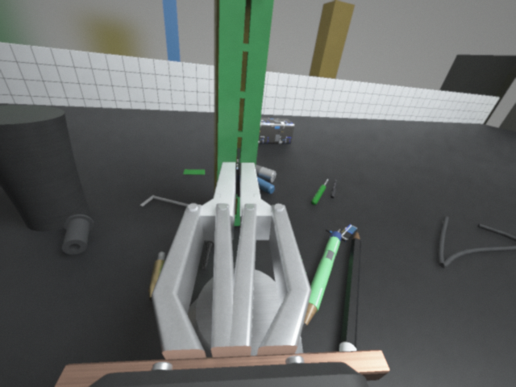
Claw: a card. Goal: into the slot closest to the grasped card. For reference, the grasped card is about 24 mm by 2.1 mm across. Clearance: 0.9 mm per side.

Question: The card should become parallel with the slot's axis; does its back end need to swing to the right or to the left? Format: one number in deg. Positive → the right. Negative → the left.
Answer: 9

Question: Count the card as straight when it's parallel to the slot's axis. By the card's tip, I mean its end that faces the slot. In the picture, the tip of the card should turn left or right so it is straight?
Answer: left

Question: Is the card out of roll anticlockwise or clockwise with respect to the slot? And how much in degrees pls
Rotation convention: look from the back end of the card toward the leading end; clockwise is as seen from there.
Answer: anticlockwise, 4°

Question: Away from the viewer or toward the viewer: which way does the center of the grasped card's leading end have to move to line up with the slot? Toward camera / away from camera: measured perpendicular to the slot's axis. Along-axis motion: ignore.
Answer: toward

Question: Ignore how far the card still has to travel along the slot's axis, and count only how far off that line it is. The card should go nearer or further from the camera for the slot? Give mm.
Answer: Nearer, 2.1 mm.

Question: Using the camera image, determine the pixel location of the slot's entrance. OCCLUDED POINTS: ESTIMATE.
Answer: (238, 151)

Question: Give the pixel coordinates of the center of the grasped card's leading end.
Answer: (239, 161)

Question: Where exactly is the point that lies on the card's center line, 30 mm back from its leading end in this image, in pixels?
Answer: (238, 182)

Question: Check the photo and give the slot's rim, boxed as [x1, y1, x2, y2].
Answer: [235, 137, 242, 165]

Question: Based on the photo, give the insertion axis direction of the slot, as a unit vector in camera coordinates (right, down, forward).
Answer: [-0.20, -0.53, 0.82]

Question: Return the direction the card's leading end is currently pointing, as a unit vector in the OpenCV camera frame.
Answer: [-0.05, -0.60, 0.80]

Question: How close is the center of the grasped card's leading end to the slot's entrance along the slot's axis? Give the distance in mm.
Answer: 13.5 mm

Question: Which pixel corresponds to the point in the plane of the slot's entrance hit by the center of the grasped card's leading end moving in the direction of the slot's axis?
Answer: (236, 155)

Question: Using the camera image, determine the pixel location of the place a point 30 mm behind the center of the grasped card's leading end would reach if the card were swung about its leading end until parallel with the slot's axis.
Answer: (244, 179)

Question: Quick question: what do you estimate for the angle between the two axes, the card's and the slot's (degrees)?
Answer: 10°
